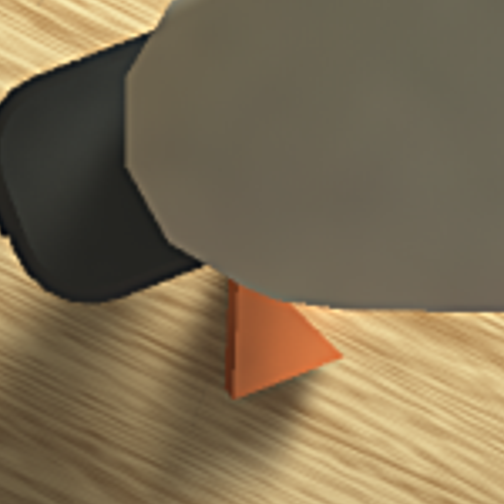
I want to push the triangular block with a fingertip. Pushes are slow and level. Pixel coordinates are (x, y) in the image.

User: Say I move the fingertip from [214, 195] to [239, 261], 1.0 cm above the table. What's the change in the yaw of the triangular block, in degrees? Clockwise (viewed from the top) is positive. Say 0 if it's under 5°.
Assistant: 0
